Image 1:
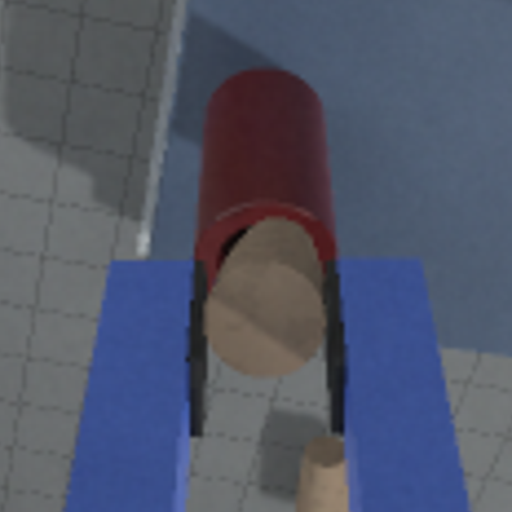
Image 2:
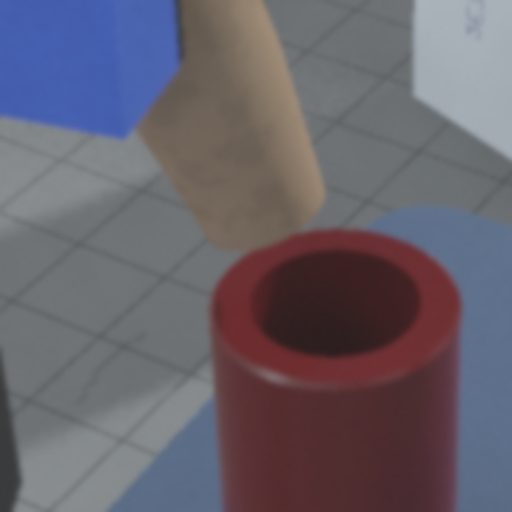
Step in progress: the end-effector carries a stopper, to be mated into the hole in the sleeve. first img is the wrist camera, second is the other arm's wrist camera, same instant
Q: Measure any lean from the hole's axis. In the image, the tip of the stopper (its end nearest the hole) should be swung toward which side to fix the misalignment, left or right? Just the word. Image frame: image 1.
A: left
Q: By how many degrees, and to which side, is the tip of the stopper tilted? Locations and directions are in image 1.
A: 3.6° to the right
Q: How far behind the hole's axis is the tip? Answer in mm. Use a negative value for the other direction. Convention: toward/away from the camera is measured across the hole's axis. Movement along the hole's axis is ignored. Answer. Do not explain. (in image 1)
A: -5.9
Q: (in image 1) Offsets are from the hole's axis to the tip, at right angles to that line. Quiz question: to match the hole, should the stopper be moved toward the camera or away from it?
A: Away from it
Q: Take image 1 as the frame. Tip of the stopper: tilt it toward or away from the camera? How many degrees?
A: Toward, 19.2°
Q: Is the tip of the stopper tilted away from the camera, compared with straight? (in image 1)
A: Yes
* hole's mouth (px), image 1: x=265, y=264
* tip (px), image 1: x=277, y=254
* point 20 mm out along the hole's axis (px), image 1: x=266, y=364
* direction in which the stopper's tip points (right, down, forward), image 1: [0.05, -0.23, 0.97]
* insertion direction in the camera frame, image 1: [-0.02, -0.54, 0.84]
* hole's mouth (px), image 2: x=335, y=301
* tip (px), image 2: x=265, y=211
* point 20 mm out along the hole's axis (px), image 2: x=331, y=82
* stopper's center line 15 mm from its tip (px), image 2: x=188, y=48
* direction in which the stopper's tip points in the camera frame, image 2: [0.29, 0.77, 0.56]
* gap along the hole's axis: 6.3 mm
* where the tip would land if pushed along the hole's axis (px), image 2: x=268, y=275
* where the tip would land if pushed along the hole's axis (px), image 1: x=276, y=226
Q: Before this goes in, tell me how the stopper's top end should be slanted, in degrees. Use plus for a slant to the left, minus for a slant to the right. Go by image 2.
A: -19.3°
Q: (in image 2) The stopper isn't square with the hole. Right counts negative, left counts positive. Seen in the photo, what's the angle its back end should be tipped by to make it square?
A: -19.3°
